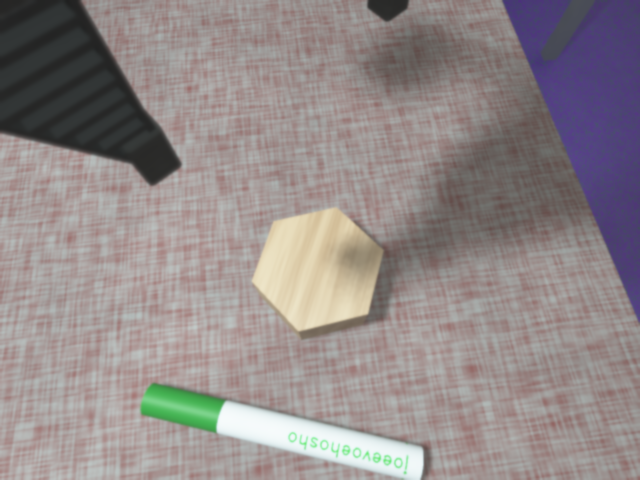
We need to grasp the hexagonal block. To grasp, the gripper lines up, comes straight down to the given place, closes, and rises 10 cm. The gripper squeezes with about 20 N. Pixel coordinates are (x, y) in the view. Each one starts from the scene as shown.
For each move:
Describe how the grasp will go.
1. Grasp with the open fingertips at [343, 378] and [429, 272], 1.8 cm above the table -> The fingers miss it, and close on air.
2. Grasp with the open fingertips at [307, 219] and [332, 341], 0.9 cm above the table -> It's held firmly, and lifts cleanly.
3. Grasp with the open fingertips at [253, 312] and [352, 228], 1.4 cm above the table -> It's held firmly, and lifts cleanly.
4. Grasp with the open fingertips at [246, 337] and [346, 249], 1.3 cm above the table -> A finger hits the hexagonal block on the way in.
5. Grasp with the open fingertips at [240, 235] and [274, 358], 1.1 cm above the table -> It slips out as the fingers close.
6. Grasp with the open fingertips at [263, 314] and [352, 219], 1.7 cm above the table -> It's held firmly, and lifts cleanly.
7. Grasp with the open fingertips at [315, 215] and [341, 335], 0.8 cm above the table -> It's held firmly, and lifts cleanly.
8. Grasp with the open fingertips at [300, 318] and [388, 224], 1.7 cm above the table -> A finger hits the hexagonal block on the way in.
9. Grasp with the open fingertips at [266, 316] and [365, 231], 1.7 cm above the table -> It's held firmly, and lifts cleanly.
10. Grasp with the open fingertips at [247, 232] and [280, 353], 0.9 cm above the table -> A finger catches its edge, and pushes it aside.
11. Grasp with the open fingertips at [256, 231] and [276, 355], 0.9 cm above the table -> It slips out as the fingers close.
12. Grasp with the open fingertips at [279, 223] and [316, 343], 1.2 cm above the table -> It's held firmly, and lifts cleanly.
